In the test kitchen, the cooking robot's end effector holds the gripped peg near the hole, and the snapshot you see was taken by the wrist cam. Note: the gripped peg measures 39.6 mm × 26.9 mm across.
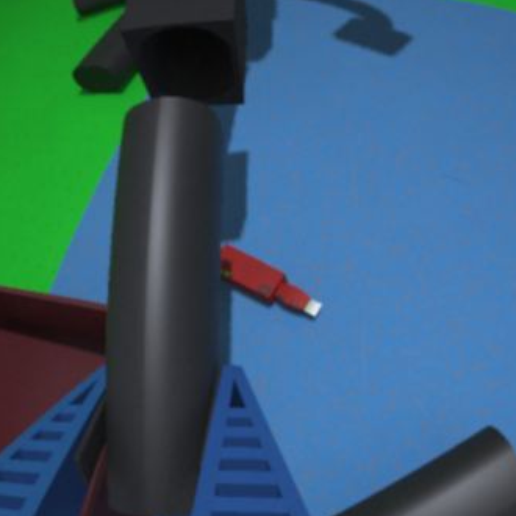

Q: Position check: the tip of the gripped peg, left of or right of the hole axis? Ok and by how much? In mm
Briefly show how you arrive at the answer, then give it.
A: Tip at [176, 134], hole at [188, 69]
Gap along the axis ≈ 24.7 mm
Pushed straight in, it lands at [182, 70]
Its miss has a component of 5.5 px left
Scale that way ≈ 3.22 px/mm
Offset = 5.5 / 3.22 = 1.7 mm
=> Left, 1.7 mm
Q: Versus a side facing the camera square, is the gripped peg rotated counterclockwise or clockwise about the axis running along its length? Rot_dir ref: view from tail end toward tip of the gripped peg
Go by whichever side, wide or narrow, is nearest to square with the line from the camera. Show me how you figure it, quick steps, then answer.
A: Across its tip, its midline runs from [131, 138] to [222, 131]
Square to the camera, that would run from [130, 133] to [222, 136]
So it's rolled about 14° counterclockwise
=> Counterclockwise
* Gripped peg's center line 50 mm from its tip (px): [166, 299]
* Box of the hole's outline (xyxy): [139, 28, 234, 102]
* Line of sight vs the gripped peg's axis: 60°
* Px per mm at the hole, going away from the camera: 1.9
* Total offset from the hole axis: 1.8 mm
